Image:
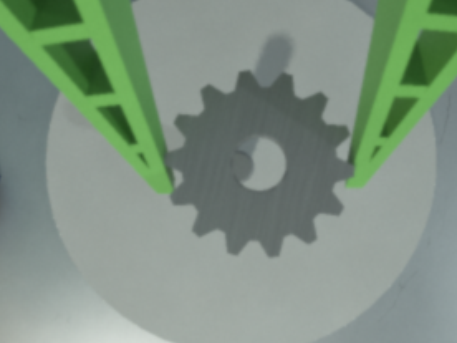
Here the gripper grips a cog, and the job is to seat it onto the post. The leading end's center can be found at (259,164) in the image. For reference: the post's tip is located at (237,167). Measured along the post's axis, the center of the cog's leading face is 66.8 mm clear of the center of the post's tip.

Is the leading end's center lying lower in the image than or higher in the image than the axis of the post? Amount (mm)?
3 mm higher
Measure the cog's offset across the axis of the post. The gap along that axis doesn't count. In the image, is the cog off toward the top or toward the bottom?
Top
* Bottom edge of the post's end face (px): (237,180)
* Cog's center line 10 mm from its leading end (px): (259,163)
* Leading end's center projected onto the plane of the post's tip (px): (247,159)
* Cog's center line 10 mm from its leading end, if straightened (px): (262,165)
